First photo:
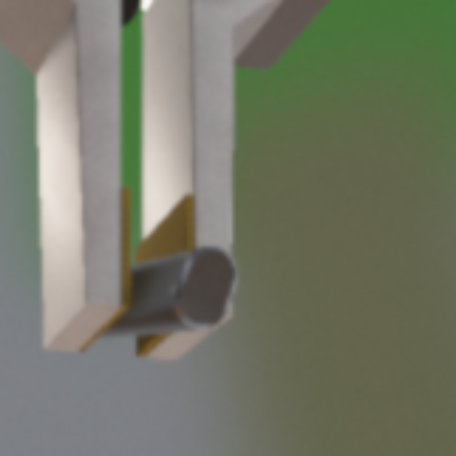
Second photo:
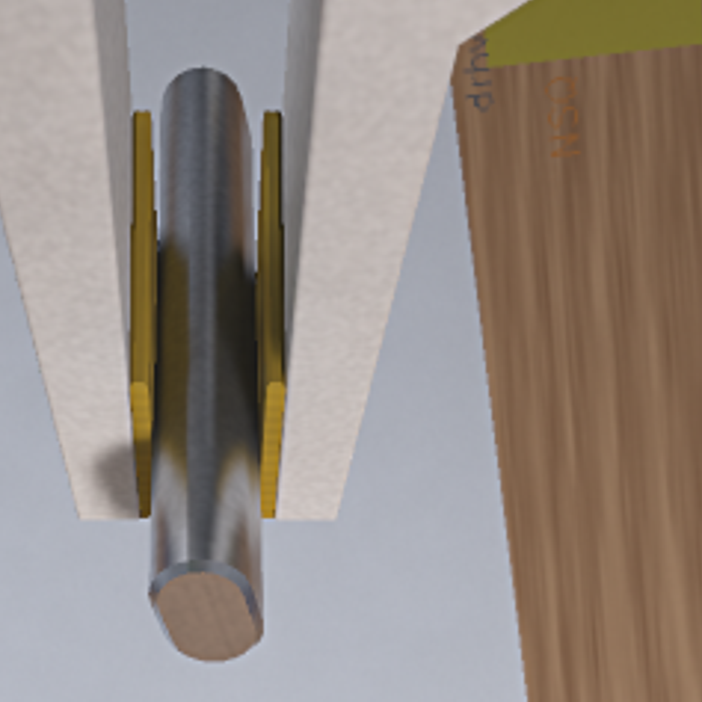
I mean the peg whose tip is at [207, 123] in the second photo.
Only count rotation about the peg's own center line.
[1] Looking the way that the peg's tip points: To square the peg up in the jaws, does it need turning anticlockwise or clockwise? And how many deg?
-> 15° clockwise
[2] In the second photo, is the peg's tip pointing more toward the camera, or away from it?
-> away
